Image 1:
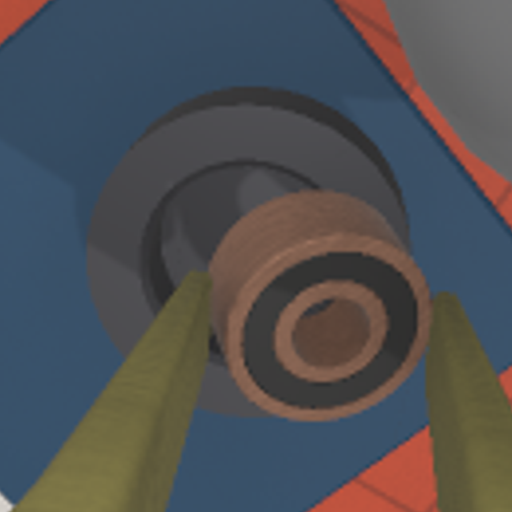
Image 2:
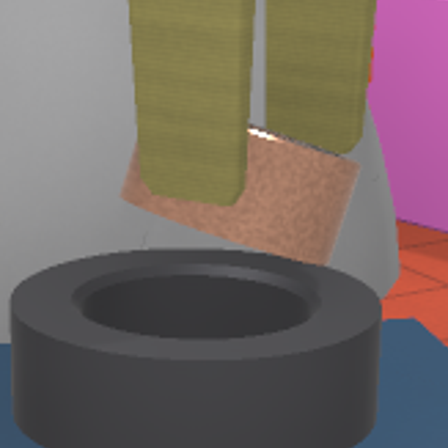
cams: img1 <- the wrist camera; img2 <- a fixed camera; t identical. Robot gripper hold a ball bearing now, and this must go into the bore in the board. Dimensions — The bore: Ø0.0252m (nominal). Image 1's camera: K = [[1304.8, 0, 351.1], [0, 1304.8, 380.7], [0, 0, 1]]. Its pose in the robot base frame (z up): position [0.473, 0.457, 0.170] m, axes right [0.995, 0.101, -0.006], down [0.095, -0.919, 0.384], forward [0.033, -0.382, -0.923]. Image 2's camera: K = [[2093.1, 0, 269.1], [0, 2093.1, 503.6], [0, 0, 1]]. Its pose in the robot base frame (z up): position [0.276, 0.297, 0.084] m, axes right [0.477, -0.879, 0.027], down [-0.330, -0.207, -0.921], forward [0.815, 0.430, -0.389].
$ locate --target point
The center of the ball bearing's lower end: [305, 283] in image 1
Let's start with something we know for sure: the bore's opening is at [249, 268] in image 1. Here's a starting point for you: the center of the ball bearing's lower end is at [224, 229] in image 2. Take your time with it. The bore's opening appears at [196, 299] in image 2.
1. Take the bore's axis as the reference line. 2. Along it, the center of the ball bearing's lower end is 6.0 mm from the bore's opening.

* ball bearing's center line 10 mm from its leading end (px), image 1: [327, 326]
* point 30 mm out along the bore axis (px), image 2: [200, 20]
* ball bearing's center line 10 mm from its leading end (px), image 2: [252, 142]
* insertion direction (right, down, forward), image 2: [-0.03, 0.92, 0.39]
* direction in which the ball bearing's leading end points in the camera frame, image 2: [-0.31, 0.93, 0.19]
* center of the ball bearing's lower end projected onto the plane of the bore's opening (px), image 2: [223, 282]
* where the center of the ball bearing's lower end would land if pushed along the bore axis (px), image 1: [307, 268]
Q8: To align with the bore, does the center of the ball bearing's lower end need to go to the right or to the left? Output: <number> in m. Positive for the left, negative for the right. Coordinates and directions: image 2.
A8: 0.0029
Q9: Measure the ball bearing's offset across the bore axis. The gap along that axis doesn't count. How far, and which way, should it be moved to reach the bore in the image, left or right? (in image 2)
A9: 2.9 mm left
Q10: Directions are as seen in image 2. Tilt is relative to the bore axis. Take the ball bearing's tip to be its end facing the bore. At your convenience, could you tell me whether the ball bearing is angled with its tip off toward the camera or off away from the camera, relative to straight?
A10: Toward
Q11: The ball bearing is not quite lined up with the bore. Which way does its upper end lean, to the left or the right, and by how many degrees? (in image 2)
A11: To the right, 17°
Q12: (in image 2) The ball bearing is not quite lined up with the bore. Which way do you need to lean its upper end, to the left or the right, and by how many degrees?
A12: To the left, 17°
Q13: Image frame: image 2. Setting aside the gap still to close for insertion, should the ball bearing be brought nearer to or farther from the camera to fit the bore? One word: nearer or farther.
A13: nearer
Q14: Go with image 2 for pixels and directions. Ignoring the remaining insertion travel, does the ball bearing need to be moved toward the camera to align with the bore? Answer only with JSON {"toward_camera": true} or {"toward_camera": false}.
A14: {"toward_camera": true}
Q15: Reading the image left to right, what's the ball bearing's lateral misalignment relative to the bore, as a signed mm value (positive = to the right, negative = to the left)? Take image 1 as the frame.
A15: +7.1 mm
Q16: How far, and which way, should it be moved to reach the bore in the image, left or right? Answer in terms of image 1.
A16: 7.1 mm left
